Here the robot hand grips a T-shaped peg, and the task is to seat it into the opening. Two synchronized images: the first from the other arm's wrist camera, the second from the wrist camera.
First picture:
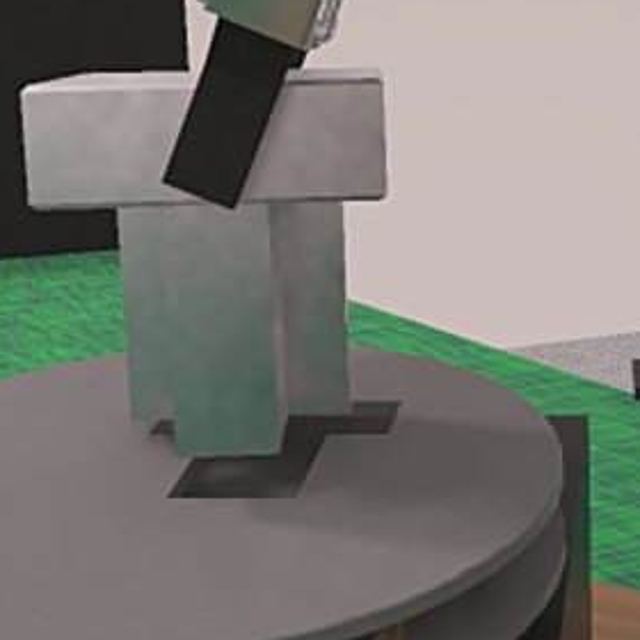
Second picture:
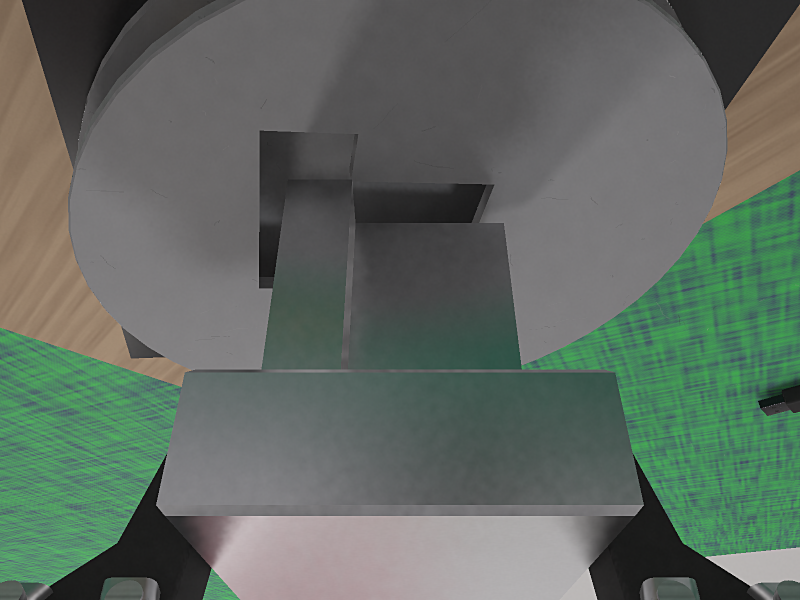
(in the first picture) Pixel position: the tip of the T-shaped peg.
(237, 427)
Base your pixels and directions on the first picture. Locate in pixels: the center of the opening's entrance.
(260, 446)
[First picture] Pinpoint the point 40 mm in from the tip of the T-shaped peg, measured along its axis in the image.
(226, 214)
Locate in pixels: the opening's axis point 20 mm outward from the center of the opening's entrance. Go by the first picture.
(251, 347)
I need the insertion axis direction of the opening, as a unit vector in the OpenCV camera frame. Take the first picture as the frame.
[0.04, 0.94, 0.34]
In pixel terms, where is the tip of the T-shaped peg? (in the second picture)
(400, 251)
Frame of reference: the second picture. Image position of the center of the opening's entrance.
(373, 221)
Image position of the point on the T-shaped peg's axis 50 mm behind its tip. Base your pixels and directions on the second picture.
(400, 480)
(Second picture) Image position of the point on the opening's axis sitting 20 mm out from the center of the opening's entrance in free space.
(385, 298)
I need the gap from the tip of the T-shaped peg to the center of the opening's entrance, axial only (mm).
6 mm
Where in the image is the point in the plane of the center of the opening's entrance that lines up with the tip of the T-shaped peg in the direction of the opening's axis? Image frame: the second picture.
(396, 230)
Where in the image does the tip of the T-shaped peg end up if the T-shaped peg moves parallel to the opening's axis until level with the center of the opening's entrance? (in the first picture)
(240, 457)
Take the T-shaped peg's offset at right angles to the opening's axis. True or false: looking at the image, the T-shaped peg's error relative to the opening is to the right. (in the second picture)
True
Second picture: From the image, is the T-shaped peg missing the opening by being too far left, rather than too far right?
No
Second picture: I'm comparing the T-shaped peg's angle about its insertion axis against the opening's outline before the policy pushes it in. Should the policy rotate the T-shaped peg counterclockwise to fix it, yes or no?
No.
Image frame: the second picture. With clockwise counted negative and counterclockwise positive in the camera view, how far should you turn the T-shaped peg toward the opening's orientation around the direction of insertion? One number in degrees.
-10°
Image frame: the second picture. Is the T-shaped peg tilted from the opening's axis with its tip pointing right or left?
Right
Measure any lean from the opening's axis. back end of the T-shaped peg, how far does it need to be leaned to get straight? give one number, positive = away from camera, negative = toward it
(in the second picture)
+2°
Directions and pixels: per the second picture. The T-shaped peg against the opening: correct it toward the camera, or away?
toward the camera
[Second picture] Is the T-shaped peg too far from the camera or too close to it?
Too far from the camera, by 4 mm.
